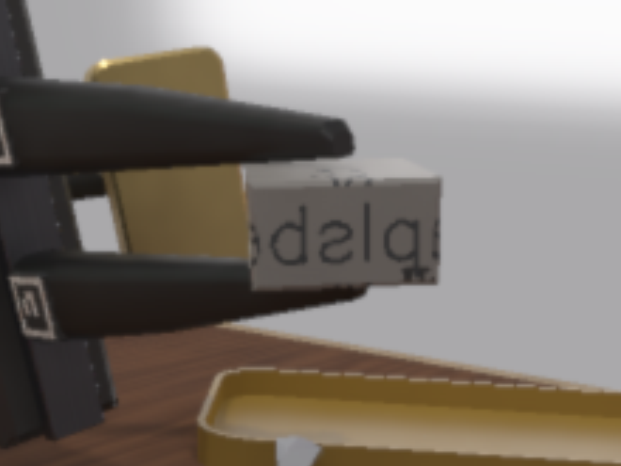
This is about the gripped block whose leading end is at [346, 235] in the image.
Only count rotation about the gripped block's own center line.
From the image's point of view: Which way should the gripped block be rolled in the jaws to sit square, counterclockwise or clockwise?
Counterclockwise
